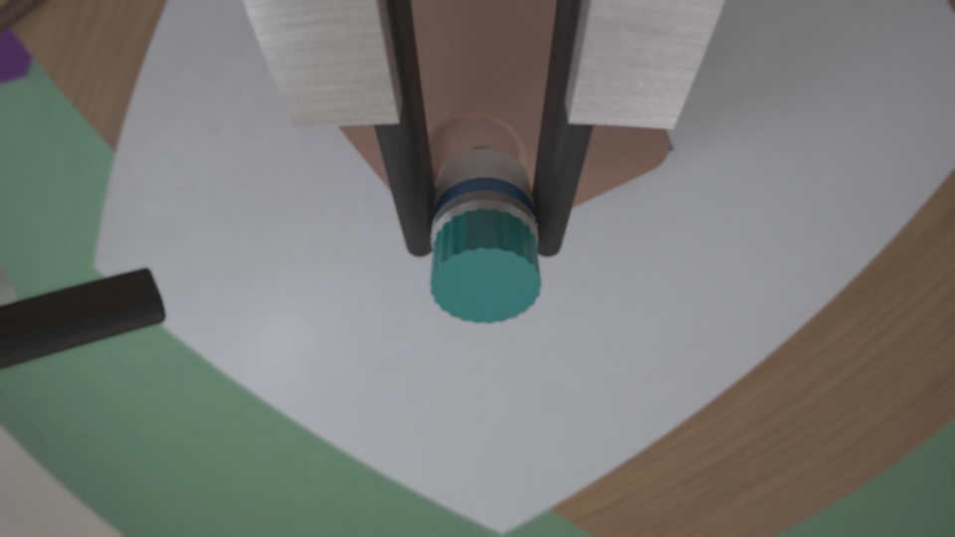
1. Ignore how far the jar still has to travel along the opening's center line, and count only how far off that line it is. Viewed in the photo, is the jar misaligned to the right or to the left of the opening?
Right
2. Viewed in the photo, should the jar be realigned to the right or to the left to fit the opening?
Left
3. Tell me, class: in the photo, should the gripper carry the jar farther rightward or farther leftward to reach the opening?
It should carry it farther leftward.
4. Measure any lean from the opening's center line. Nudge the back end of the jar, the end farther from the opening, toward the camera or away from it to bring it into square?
Toward the camera
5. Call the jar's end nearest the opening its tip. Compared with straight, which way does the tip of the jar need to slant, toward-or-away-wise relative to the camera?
Away from the camera
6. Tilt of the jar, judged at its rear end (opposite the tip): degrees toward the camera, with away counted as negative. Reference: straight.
-6°
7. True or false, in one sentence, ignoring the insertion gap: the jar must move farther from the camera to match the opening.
True, it must move farther from the camera.
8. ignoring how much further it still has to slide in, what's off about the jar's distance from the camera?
it's too close
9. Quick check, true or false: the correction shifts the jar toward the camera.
False
